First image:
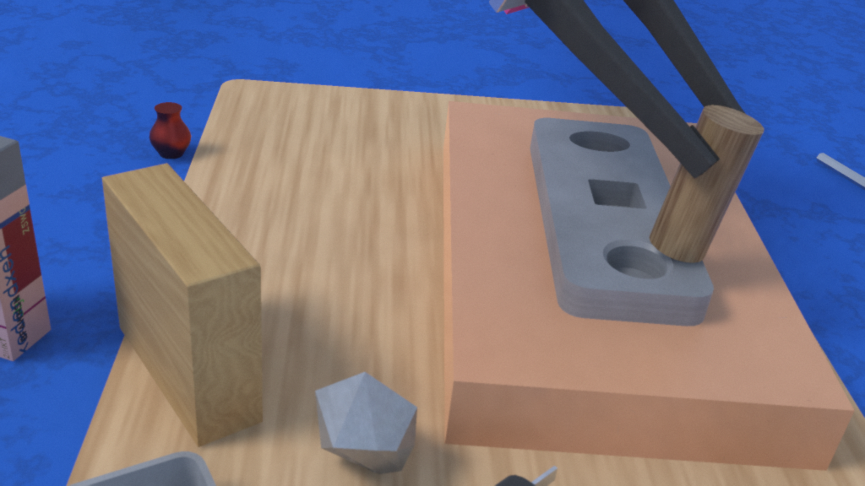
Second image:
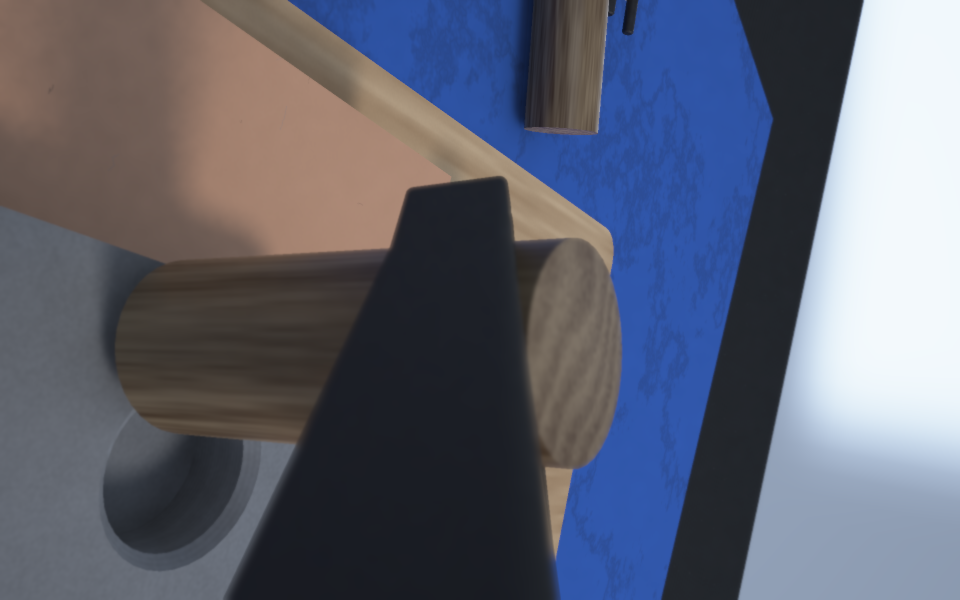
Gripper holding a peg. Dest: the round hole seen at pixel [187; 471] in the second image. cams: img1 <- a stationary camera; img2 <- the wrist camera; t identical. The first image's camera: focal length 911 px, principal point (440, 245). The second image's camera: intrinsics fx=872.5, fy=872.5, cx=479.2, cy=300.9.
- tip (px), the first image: (677, 245)
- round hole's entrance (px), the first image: (637, 258)
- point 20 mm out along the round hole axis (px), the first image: (648, 218)
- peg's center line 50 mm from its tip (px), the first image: (722, 143)
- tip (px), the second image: (189, 346)
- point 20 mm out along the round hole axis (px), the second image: (285, 503)
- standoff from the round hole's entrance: 2.7 mm
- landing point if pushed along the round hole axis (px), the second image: (177, 343)
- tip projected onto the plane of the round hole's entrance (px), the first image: (675, 251)
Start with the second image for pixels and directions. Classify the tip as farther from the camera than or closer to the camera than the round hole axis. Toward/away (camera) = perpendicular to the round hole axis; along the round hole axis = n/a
closer
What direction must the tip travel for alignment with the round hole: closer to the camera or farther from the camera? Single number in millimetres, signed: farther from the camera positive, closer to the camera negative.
9.6
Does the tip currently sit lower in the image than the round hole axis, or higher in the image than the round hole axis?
higher
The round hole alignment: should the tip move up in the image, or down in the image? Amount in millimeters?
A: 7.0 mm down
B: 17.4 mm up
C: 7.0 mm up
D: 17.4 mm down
D
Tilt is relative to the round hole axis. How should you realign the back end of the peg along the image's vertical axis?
Tilt it down
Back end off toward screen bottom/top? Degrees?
Toward screen top, 7.7°
